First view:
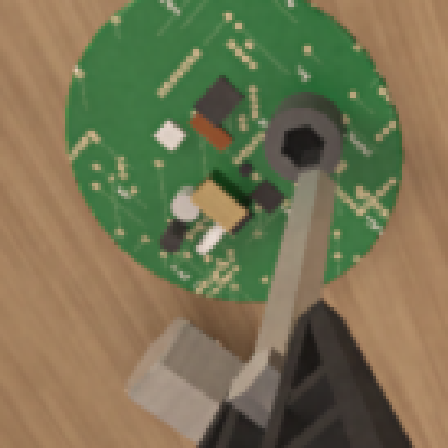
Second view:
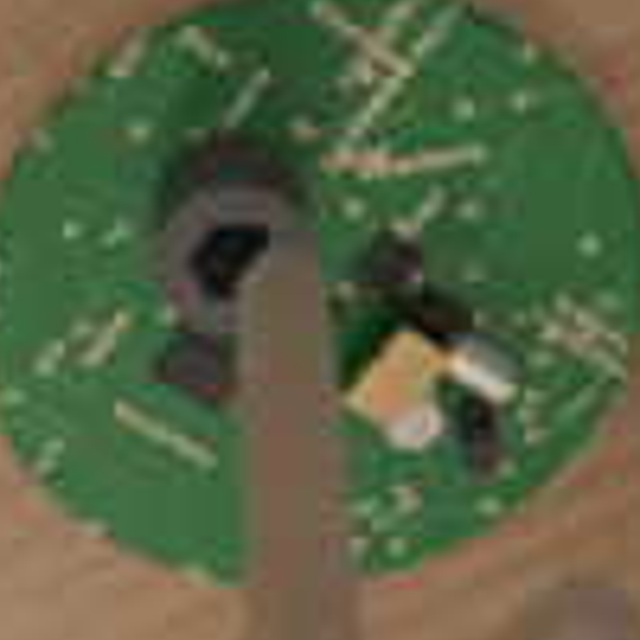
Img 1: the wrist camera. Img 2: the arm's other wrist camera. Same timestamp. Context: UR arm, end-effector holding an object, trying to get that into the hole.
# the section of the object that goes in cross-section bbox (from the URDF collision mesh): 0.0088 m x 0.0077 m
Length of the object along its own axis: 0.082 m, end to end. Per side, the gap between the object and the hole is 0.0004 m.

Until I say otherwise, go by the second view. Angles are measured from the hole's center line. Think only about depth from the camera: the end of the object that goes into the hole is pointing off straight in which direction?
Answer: Away from the camera
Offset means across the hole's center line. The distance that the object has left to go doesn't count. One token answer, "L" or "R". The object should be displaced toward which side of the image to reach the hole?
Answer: L
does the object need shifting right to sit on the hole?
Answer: no
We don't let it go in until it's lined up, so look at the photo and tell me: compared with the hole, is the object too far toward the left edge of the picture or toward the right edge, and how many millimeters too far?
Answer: Toward the right edge, 4.4 mm
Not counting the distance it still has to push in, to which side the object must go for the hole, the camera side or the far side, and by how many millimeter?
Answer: To the far side, 3.7 mm.
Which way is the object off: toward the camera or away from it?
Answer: Toward the camera, 3.7 mm.
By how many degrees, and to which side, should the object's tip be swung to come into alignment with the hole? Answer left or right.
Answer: 1.7 degrees, left
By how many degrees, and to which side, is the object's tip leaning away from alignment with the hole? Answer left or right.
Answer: 1.7 degrees, right
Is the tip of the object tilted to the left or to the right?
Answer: The tip is tilted to the right.
